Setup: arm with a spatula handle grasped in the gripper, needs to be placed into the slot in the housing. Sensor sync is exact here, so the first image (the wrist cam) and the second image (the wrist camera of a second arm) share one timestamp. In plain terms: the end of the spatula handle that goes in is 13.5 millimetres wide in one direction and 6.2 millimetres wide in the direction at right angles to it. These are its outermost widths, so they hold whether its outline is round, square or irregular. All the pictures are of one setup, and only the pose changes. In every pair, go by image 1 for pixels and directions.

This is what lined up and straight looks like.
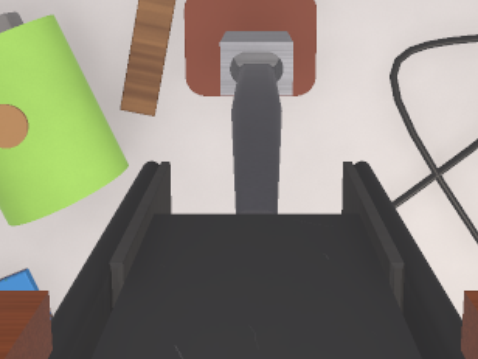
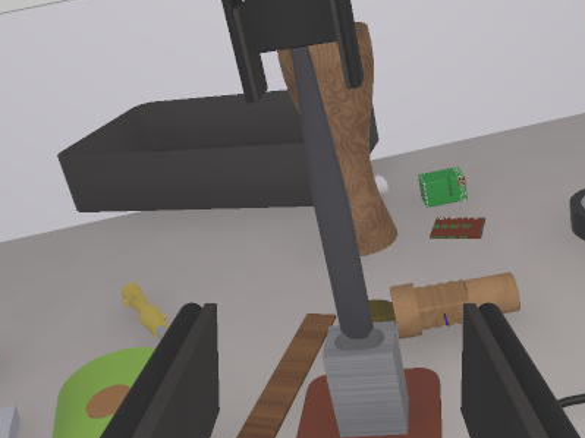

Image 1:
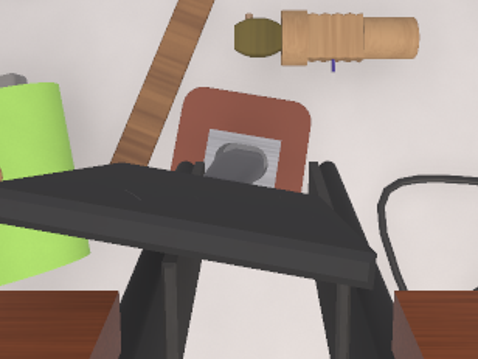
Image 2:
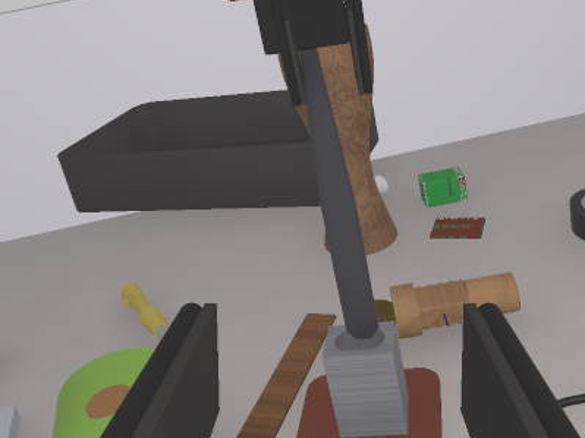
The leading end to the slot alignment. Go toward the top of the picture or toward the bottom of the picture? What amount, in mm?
1.4 mm down
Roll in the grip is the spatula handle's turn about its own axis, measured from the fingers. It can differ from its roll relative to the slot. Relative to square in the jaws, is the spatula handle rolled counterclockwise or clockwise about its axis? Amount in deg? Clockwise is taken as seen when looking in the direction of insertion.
9° clockwise

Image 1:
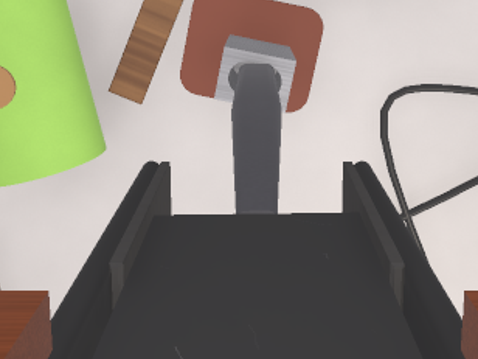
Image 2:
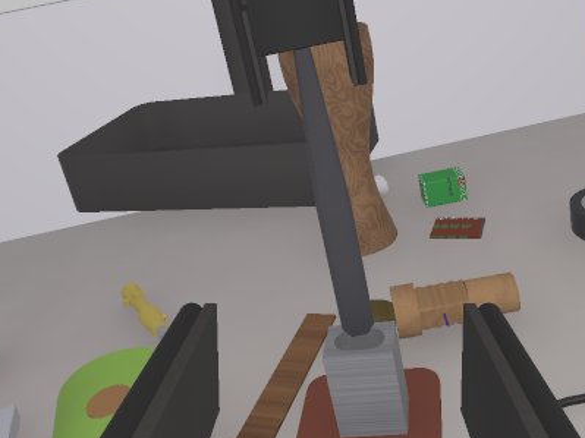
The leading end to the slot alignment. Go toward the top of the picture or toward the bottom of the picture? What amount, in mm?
4.1 mm down
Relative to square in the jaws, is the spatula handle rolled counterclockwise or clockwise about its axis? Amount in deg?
1° counterclockwise

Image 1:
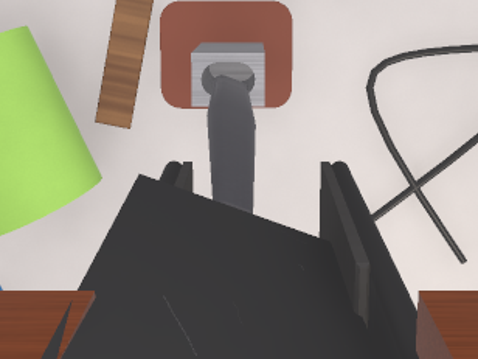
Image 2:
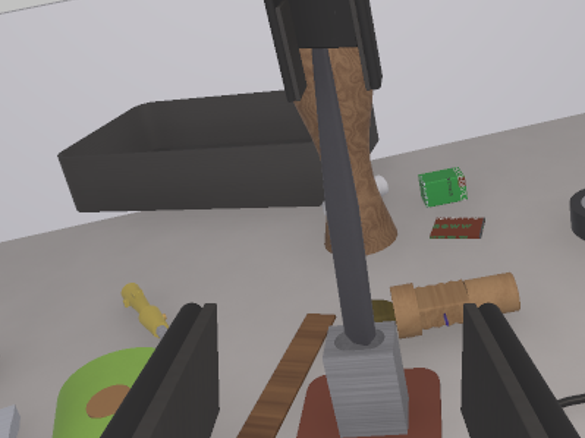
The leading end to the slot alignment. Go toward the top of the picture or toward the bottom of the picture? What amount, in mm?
2.0 mm up
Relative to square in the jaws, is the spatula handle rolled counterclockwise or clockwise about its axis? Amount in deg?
21° clockwise
